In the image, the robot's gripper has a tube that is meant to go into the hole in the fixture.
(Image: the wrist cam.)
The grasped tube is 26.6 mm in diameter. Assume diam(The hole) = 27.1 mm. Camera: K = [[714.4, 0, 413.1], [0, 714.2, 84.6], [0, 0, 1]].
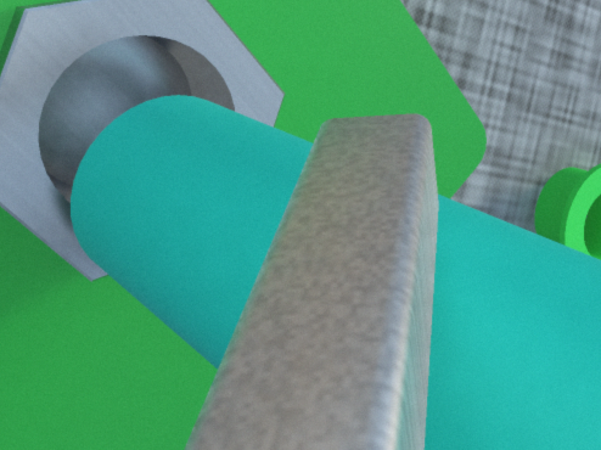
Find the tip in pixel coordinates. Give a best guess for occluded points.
[168, 187]

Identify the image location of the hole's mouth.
[144, 130]

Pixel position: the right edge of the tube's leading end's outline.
[249, 168]

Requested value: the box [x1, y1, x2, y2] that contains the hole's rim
[38, 35, 235, 223]

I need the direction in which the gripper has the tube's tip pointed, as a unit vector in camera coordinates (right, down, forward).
[-0.72, -0.20, 0.67]

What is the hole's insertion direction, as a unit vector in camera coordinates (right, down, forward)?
[-0.58, -0.11, 0.81]

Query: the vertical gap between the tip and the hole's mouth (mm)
4.5 mm

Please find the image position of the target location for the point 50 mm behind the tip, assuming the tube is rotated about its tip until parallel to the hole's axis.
[346, 325]

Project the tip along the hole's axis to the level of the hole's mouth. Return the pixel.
[159, 180]

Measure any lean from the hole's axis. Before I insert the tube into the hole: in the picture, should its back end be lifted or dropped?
Lifted

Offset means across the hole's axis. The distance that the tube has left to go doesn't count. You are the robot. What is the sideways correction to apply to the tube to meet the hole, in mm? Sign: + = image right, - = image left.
-1.7 mm

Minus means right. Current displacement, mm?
-1.7 mm

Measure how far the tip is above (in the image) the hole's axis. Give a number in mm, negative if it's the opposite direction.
-7.6

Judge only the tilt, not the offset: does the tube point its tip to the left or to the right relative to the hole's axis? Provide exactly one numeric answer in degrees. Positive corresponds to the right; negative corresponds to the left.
-11
